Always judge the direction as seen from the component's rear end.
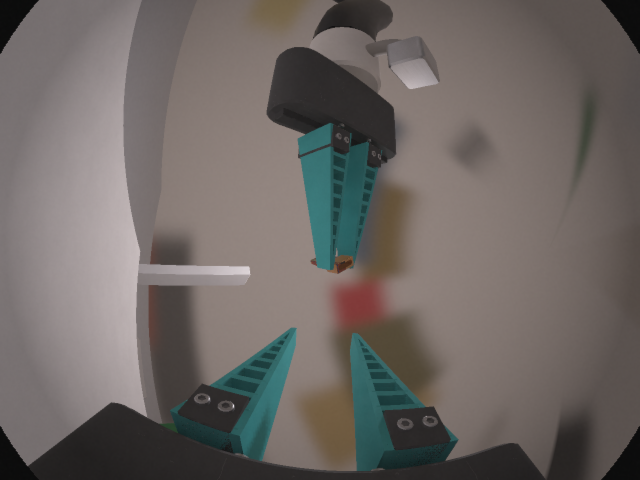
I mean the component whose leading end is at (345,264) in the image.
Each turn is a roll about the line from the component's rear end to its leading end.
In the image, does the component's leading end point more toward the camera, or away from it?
toward
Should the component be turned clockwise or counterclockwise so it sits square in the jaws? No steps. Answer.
counterclockwise
